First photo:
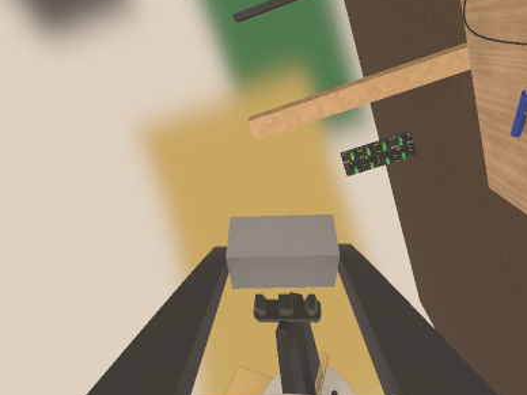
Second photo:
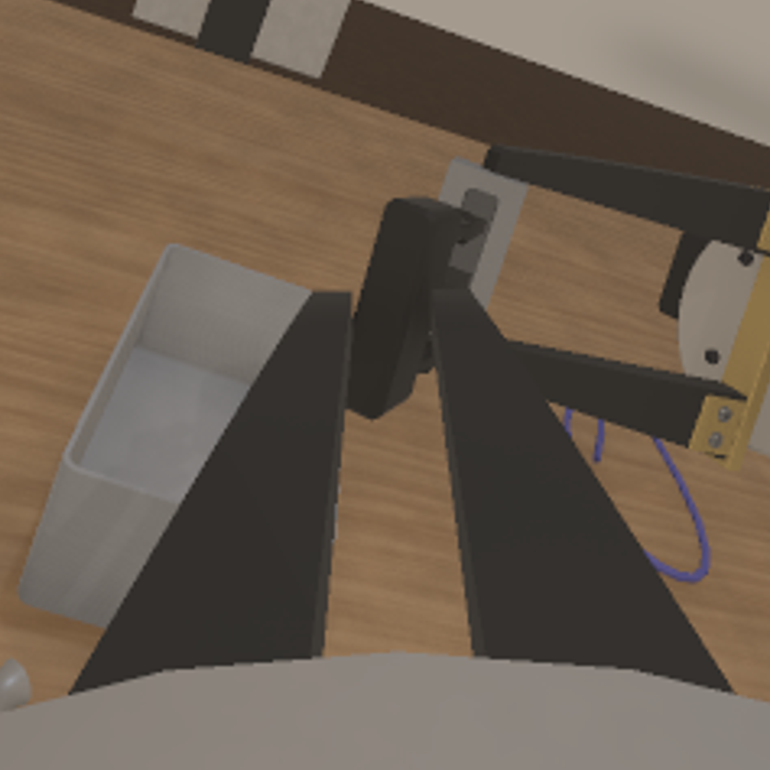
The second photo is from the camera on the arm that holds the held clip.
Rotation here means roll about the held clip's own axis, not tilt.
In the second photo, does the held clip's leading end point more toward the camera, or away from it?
away

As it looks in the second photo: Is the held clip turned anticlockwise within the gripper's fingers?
no

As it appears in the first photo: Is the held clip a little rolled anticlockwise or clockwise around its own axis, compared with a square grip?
anticlockwise
